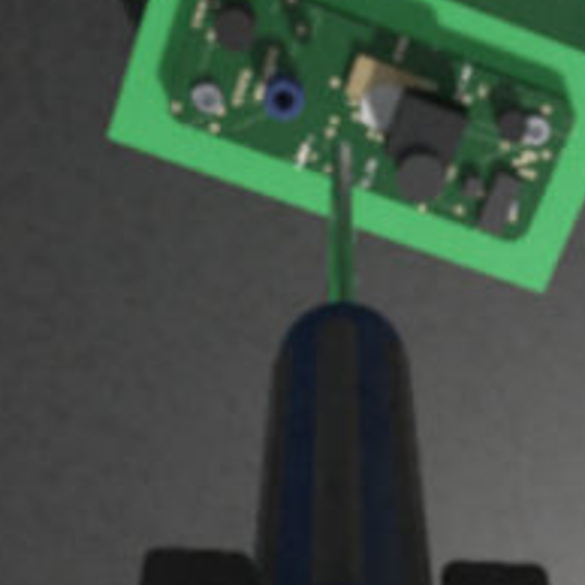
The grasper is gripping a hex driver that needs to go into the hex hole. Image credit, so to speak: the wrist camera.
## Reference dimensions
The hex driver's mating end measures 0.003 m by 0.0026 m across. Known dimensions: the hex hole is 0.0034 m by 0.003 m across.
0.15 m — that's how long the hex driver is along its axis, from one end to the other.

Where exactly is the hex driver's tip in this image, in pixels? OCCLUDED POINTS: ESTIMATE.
(340, 150)

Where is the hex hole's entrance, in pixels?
(283, 100)

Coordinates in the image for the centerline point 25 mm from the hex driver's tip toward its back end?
(341, 196)

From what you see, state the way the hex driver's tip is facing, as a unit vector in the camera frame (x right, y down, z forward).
[-0.04, -0.44, 0.90]

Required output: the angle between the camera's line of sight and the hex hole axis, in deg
16

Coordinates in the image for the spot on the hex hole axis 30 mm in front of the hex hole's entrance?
(275, 165)

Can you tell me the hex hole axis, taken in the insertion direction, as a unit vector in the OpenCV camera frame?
[-0.03, -0.50, 0.87]

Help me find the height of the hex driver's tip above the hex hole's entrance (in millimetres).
6.0

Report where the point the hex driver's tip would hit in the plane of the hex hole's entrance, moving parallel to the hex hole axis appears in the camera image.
(340, 138)

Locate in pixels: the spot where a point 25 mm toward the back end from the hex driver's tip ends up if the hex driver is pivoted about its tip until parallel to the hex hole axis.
(340, 209)

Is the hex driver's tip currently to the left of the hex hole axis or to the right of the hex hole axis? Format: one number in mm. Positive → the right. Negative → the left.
8.6

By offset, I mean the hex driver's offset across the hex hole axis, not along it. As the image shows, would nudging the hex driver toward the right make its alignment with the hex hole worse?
Yes

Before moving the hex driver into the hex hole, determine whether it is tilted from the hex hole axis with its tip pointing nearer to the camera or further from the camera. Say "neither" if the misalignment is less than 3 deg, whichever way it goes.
Further

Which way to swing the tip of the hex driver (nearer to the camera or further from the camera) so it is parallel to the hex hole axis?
Nearer

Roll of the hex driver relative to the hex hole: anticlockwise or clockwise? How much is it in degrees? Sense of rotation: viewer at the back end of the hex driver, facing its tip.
Hard to tell from this view: probably between 9 deg clockwise and 25 deg anticlockwise. I'd look again from closer, or from another side.

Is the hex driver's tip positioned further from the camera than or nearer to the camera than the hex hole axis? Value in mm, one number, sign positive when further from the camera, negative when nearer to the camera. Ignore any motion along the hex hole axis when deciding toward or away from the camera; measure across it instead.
4.9

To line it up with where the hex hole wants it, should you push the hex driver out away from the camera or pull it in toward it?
Pull in

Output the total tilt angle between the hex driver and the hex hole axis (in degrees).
4
